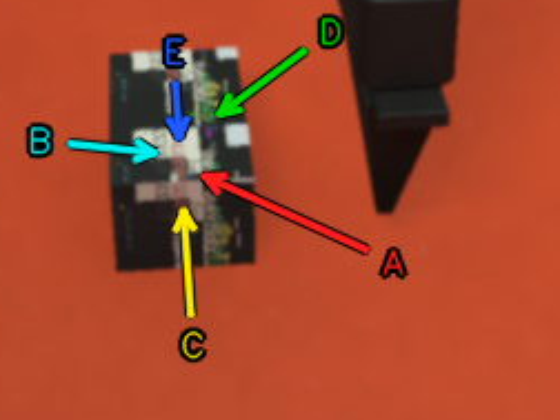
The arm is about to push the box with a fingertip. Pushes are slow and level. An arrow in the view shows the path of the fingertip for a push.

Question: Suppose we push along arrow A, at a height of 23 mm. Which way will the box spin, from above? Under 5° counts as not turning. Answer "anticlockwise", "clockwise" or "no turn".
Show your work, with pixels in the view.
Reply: The push goes from (366, 249) to (205, 176).
In the view, it goes mostly left.
The center of mass is at (179, 154). Projected to the push's height, it's at (178, 145).
The push's line passes below the center of mass.
Pushing left, below the center of mass, turns it clockwise.
Answer: clockwise
